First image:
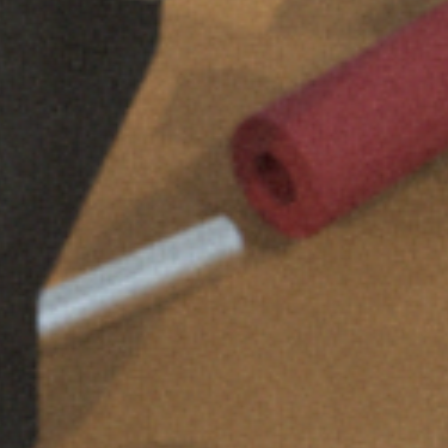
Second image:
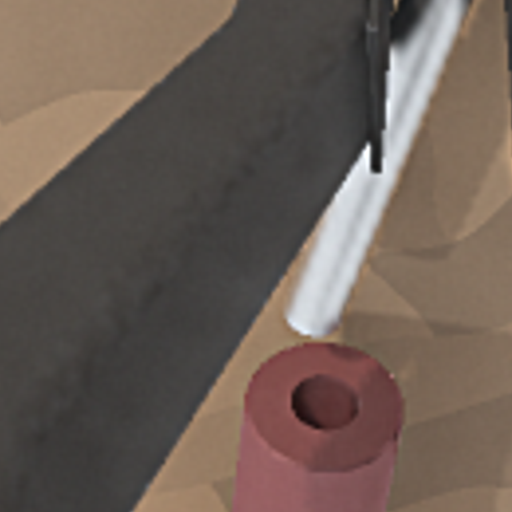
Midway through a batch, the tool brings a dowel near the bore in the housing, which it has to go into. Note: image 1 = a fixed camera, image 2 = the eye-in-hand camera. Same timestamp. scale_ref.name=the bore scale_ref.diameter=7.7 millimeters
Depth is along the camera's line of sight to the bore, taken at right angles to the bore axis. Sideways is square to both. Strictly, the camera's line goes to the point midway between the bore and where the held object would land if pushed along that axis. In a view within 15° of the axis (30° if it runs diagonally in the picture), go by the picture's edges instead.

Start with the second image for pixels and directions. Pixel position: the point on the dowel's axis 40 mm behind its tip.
(424, 29)

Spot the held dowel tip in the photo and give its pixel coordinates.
(310, 316)

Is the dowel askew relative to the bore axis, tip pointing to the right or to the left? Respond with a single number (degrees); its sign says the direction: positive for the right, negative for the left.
-10

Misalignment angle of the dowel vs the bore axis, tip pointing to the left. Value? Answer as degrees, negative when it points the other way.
+10

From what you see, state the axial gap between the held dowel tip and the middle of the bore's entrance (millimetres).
10.1 mm

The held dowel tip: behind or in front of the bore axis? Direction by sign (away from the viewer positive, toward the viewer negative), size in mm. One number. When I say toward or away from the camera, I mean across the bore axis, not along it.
+2.3

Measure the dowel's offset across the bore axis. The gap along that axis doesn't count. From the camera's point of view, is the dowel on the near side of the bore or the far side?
The far side.

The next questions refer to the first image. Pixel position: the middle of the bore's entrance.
(275, 179)

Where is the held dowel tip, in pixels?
(234, 238)

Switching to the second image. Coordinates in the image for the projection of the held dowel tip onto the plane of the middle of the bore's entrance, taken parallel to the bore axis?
(300, 381)

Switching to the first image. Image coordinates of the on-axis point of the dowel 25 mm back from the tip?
(61, 313)

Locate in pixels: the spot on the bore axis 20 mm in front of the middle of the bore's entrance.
(159, 249)

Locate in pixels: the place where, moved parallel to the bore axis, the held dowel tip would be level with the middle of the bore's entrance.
(291, 203)

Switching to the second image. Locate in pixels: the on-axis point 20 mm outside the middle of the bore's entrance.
(346, 268)

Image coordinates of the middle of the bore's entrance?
(325, 401)
